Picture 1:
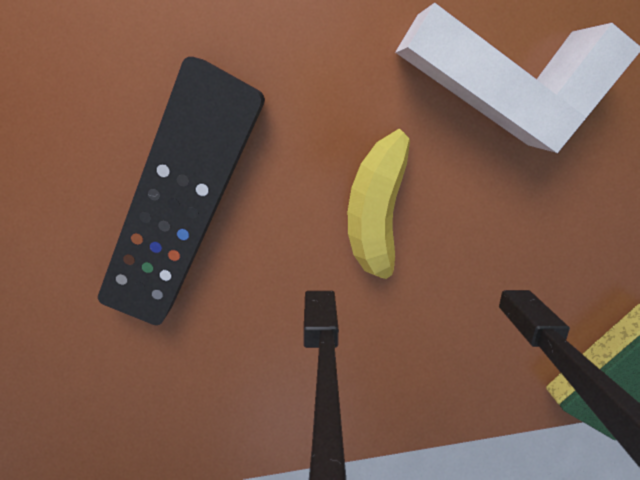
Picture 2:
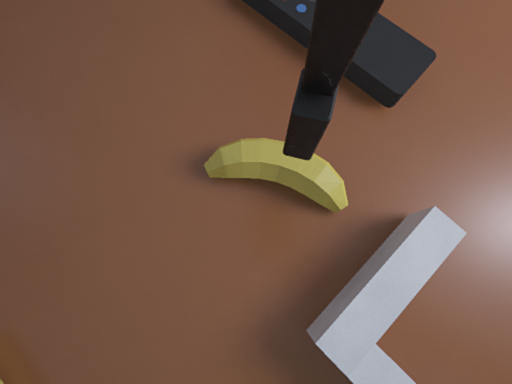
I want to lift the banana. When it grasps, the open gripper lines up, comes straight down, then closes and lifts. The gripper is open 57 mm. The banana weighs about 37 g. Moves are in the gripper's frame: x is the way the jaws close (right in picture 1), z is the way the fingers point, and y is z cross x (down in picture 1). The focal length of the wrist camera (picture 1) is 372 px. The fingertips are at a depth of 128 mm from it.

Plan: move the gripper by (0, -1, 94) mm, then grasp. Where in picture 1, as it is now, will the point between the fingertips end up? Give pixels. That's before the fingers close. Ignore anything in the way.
(375, 212)

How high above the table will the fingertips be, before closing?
29 mm

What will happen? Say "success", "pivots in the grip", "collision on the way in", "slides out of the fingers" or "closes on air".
closes on air

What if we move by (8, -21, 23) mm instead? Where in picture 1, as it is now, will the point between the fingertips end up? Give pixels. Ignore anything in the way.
(427, 218)

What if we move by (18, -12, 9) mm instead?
(466, 257)

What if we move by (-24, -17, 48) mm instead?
(339, 210)

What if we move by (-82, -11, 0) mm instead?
(173, 270)

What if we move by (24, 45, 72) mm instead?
(418, 301)

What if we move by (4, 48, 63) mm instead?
(385, 314)

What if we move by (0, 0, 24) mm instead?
(402, 267)
